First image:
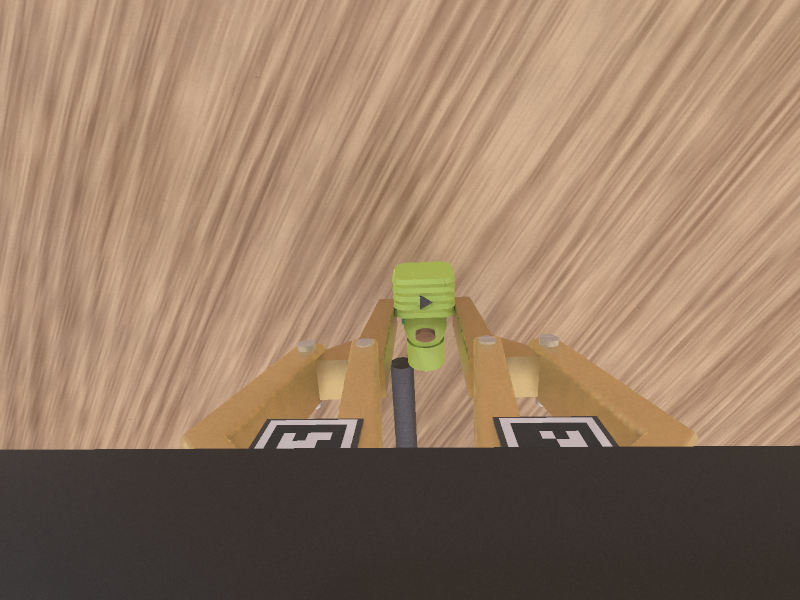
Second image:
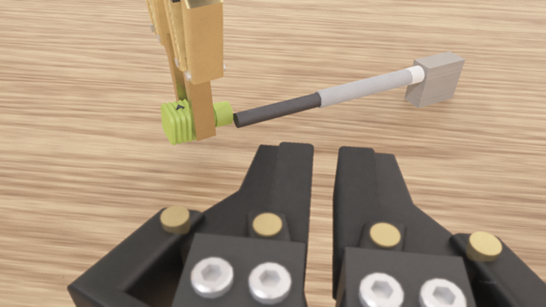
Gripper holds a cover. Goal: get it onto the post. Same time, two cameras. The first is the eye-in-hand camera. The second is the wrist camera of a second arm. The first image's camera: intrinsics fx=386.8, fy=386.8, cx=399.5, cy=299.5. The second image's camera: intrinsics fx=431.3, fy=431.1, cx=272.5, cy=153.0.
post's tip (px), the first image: (401, 362)
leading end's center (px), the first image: (426, 361)
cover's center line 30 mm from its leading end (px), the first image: (423, 290)
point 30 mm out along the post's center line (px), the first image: (397, 290)
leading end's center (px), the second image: (228, 112)
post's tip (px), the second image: (236, 120)
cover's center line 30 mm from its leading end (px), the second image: (179, 122)
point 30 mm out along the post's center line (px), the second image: (186, 133)
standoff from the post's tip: 0.6 mm
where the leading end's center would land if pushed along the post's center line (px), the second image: (229, 112)
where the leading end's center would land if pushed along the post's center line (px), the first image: (426, 362)
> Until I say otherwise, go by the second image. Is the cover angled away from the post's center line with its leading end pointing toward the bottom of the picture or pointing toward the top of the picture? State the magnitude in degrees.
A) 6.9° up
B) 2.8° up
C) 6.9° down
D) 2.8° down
D
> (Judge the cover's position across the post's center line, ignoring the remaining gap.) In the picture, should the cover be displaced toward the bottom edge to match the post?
Yes
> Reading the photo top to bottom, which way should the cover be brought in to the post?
Toward the bottom
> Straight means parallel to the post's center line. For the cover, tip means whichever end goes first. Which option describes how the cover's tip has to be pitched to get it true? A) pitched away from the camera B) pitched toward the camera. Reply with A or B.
B
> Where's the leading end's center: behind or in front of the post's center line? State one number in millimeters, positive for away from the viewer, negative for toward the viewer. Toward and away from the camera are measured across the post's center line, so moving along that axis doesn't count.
7.8
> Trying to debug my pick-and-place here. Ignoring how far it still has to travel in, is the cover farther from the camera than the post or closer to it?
Farther
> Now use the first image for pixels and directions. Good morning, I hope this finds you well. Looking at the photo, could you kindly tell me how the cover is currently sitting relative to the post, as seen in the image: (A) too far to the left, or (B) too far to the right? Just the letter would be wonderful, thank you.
B
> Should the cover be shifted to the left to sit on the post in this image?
Yes
